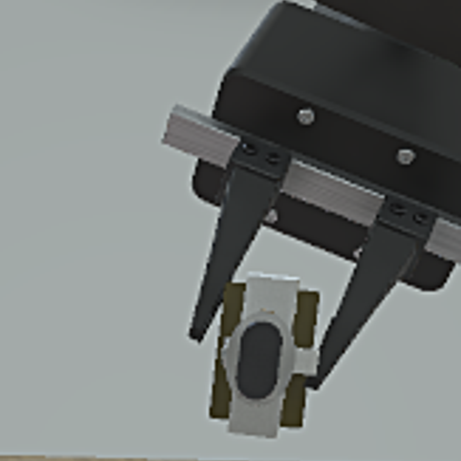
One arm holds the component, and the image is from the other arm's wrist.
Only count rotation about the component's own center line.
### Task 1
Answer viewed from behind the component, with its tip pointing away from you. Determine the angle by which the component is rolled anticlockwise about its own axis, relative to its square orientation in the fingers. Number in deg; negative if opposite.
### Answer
-16
